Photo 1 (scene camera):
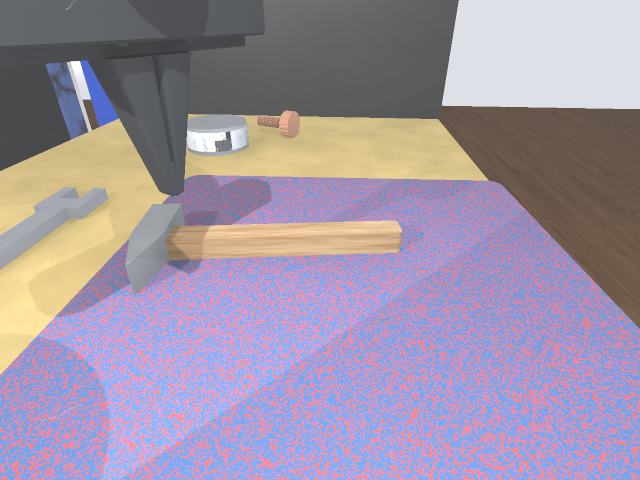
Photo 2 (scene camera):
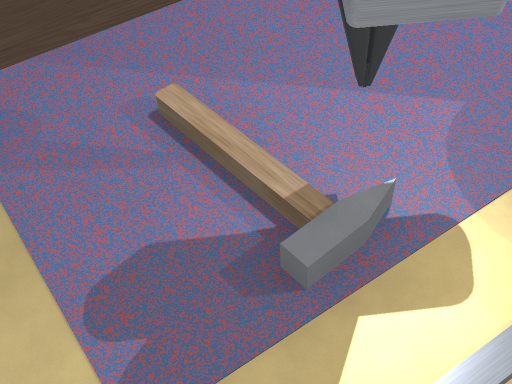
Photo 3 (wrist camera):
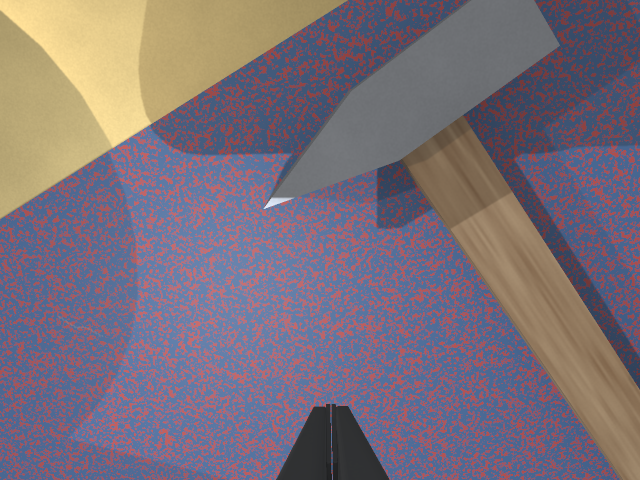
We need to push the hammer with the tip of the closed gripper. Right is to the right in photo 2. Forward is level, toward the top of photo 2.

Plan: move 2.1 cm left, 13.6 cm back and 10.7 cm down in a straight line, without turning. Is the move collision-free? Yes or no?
No
